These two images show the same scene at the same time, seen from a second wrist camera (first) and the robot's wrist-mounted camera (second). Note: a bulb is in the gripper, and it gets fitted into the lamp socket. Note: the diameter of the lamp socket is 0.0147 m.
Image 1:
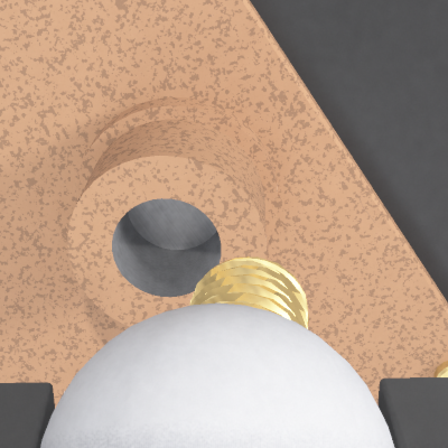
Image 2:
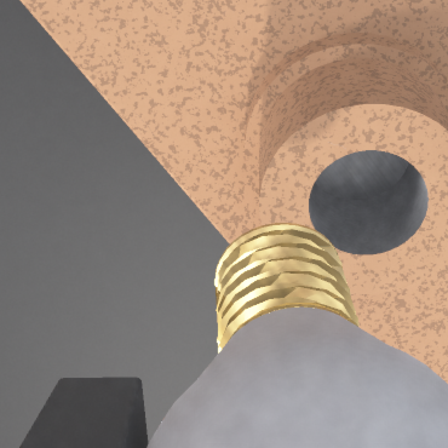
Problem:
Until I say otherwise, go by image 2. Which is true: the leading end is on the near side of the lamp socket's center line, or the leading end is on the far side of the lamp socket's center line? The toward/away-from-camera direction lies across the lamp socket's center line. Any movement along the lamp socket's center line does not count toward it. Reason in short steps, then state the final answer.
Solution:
Image 2: leading end at (278, 272), lamp socket at (368, 204)
Image 1: leading end at (250, 308), lamp socket at (166, 248)
Let g be the gap along the axis, d the offset away from image 2's camera, and s the offset to the right in image 2
s ≈ -11.2 mm
In image 2 it looks 5.1 mm out along the axis: 0.51 g + 0.86 d + 0.09 s = 5.1
In image 1 it looks 4.8 mm out along the axis: 0.47 g - 0.84 d + 0.28 s = 4.8
Solving: g = 14.4 mm, d = -1.4 mm
Answer: Near side
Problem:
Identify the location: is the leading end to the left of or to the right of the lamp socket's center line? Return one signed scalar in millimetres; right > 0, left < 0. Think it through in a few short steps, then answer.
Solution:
Leading end at (278, 272), lamp socket at (368, 204)
Gap along the axis ≈ 14.3 mm
Pushed straight in, it lands at (276, 205)
Its miss has a component of 91.8 px left
Scale that way ≈ 8.21 px/mm
Offset = 91.8 / 8.21 = 11.2 mm
Answer: -11.2
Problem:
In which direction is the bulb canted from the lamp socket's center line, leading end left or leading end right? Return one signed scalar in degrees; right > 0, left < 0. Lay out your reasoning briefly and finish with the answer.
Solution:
Leading end at (278, 272)
20 mm back along its center line: (301, 414)
If it were straight, that would be at (282, 404)
The difference has a component of 17.6 px right
At about 11.47 px/mm, that's 17.6 / 11.47 = 1.5 mm
Its back end leans asin(1.5 / 20) = 4° that way, so its leading end points left
Answer: -4
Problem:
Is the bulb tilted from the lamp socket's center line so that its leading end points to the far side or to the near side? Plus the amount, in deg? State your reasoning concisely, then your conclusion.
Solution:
If it were straight, the bulb would be seen about 34° from end-on
It's seen about 39° from end-on
Its back end leans 39 - 34 = 5° to the far side, so its leading end points to the near side
Answer: Near side, 5°
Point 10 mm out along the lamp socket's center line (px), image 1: (158, 286)
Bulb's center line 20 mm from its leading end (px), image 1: (232, 406)
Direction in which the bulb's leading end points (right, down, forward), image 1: [0.13, -0.27, 0.95]
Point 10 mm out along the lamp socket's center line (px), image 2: (378, 248)
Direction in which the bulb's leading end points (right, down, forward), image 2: [-0.14, -0.48, 0.87]
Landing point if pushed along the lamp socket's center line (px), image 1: (250, 251)
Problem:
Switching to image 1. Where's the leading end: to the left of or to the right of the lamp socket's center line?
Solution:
Right
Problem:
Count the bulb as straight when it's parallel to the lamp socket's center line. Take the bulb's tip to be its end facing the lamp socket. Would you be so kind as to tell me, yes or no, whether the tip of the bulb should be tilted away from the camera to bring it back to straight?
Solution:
No
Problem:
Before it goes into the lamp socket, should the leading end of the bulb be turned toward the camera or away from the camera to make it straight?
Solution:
toward
